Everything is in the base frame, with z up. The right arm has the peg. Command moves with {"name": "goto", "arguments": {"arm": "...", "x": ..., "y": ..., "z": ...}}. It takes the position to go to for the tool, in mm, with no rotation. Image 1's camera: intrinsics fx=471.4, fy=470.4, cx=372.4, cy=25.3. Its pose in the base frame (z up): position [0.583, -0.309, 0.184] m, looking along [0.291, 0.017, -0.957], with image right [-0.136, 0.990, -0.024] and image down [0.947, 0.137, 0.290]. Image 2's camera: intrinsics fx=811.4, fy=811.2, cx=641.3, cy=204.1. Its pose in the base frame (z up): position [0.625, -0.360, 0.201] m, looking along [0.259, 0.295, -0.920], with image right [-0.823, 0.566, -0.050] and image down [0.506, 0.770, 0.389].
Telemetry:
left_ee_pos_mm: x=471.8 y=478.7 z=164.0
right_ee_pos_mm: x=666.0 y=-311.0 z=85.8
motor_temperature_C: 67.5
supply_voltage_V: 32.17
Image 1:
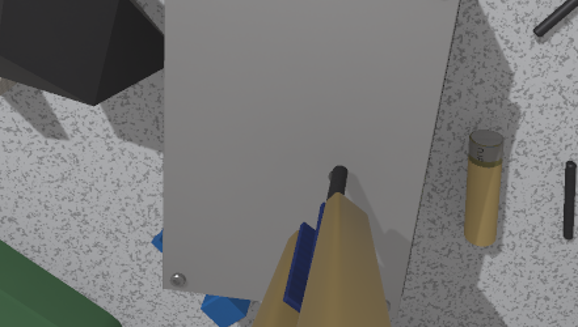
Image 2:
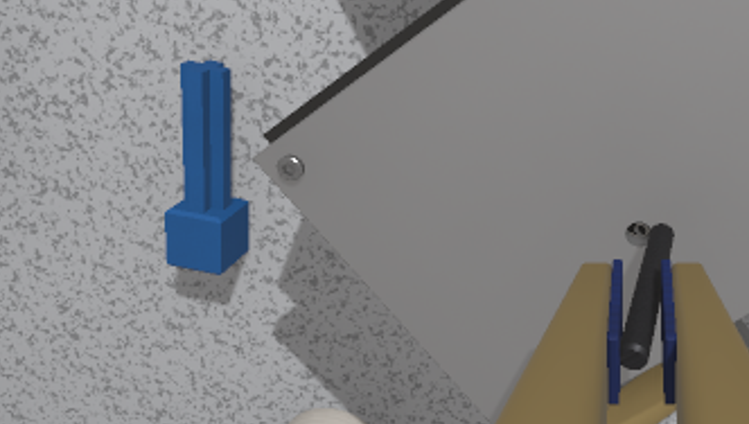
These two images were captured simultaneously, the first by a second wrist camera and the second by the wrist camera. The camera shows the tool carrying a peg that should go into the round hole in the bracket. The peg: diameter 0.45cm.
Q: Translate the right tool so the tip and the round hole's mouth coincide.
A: {"name": "goto", "arguments": {"arm": "right", "x": 670.9, "y": -311.8, "z": 82.2}}
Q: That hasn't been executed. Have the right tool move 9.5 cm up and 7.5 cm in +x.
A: {"name": "goto", "arguments": {"arm": "right", "x": 741.0, "y": -311.0, "z": 180.8}}
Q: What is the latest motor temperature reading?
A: 67.5 C
